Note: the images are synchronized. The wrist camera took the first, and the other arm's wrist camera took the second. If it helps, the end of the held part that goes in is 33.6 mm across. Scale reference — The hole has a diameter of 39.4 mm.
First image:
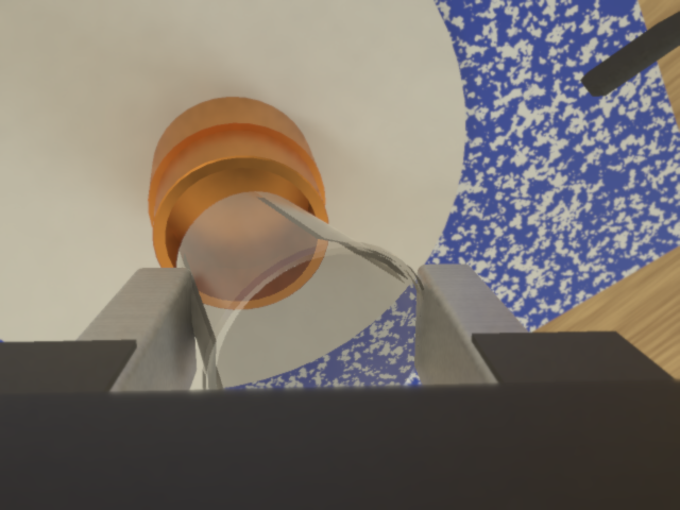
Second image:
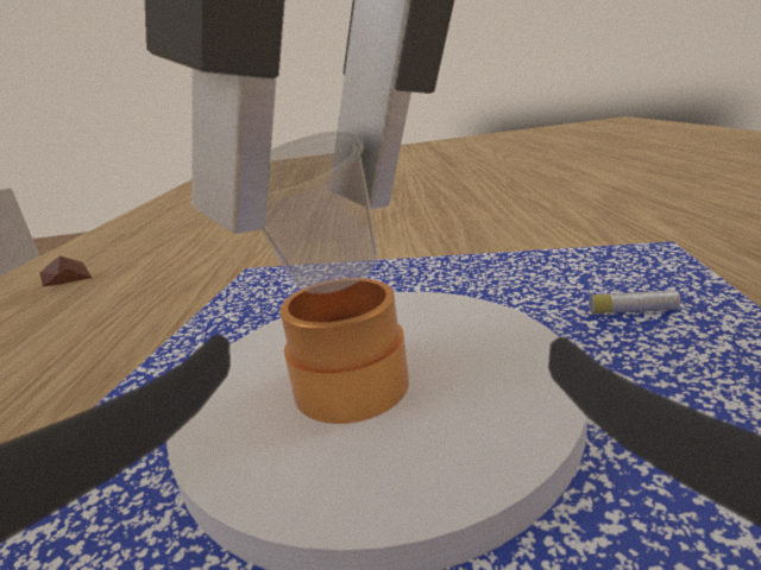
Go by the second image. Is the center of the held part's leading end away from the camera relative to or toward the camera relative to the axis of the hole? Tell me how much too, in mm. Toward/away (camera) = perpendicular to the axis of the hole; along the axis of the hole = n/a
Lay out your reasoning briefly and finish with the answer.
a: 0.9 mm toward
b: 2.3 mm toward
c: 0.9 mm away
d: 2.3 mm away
The second image: leading end at (336, 265), hole at (337, 299)
The first image: leading end at (246, 257), hole at (243, 238)
Let g be the gap along the axis, d the offset away from the second image's camera, and s the offset to the right in the second image
s ≈ 2.0 mm
In the second image it looks 12.9 mm out along the axis: 0.92 g + 0.4 d = 12.9
In the first image it looks 0.2 mm across the axis (right is positive): -0.7 d - 0.71 s = 0.2
Solving: g = 15.0 mm, d = -2.3 mm
Answer: b

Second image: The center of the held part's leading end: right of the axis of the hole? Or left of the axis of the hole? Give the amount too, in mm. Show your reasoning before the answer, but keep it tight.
Leading end at (336, 265), hole at (337, 299)
Gap along the axis ≈ 15.1 mm
Pushed straight in, it lands at (342, 300)
Its miss has a component of 5.1 px right
Scale that way ≈ 2.54 px/mm
Offset = 5.1 / 2.54 = 2.0 mm
Answer: Right, 2.0 mm

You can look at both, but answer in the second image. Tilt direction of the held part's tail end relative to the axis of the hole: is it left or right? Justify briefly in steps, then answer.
Leading end at (336, 265)
30 mm back along its center line: (308, 195)
If it were straight, that would be at (323, 186)
The difference has a component of 16.8 px left
At about 2.87 px/mm, that's 16.8 / 2.87 = 5.9 mm
Its tail end leans asin(5.9 / 30) = 11° that way, so its leading end points right
Answer: Left

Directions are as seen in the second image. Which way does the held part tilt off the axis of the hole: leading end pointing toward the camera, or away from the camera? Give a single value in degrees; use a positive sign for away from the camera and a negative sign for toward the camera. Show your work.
If it were straight, the held part would be seen about 71° from end-on
It's seen about 59° from end-on
Its tail end leans 71 - 59 = 12° toward the camera, so its leading end points away from the camera
Answer: 12
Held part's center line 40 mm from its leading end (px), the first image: (319, 349)
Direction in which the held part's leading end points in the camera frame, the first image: [-0.45, -0.44, 0.78]
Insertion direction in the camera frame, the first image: [-0.19, -0.50, 0.85]
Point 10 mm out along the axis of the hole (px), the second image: (333, 276)
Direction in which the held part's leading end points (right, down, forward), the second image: [0.28, 0.77, 0.57]
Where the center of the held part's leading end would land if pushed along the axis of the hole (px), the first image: (242, 227)

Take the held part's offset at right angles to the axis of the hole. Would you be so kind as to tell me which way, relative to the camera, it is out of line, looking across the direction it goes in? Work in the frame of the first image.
Toward the camera

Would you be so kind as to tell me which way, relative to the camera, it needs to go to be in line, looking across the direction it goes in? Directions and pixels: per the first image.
Away from the camera
